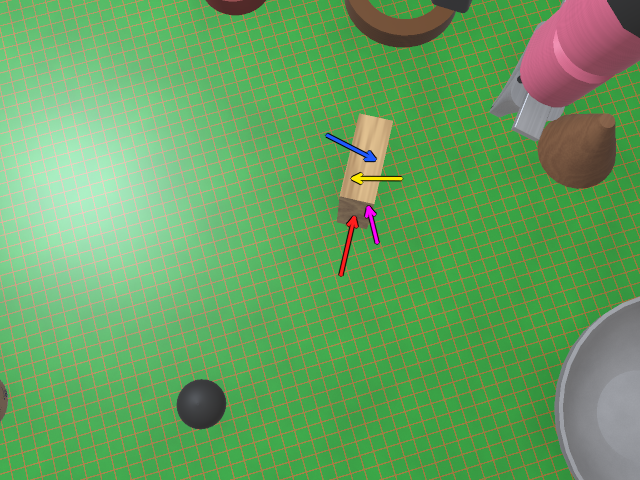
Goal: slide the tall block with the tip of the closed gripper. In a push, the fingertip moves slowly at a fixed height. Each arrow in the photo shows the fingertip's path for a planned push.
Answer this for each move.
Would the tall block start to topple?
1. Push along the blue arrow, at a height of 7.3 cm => Yes.
